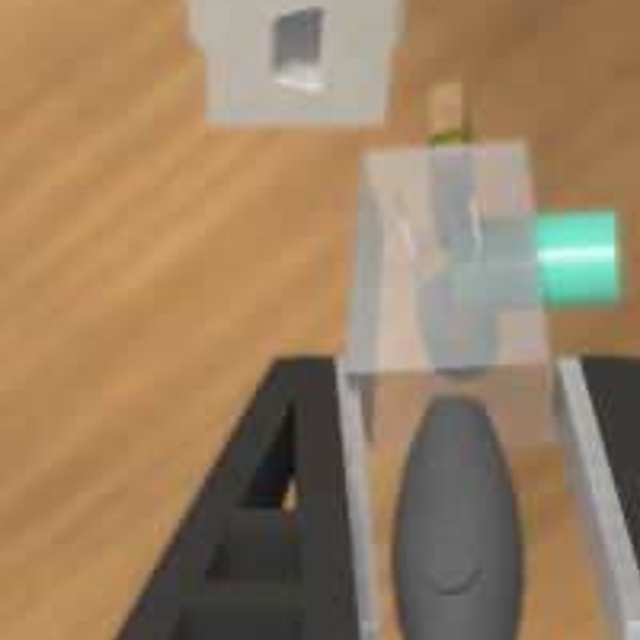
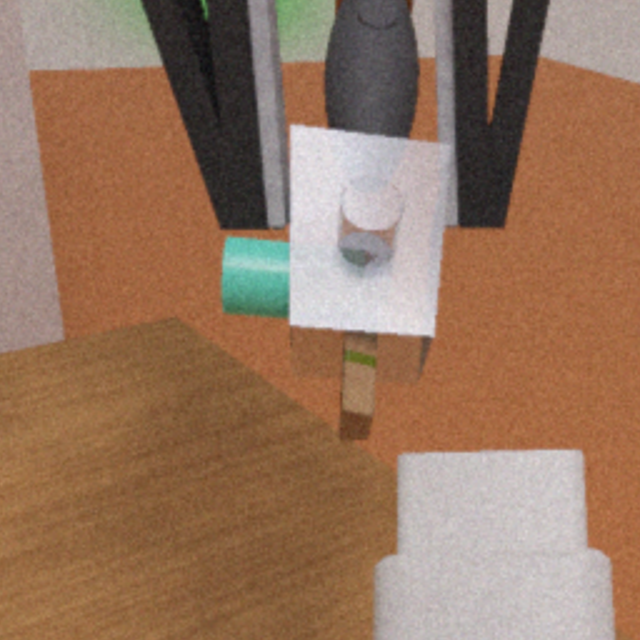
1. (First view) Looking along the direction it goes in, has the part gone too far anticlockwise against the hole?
Yes

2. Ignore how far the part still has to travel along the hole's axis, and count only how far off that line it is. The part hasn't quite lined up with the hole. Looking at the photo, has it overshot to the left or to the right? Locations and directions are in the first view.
It has overshot to the right.

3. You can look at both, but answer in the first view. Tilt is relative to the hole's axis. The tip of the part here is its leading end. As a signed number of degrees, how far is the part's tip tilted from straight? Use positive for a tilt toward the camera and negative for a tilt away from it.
+3°

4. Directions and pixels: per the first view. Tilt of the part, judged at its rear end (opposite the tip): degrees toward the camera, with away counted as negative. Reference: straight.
-3°

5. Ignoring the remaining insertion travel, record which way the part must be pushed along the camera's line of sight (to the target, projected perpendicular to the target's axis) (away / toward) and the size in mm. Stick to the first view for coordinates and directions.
Toward, 1 mm

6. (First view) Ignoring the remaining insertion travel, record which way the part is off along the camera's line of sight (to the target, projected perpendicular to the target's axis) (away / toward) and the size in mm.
Away, 1 mm
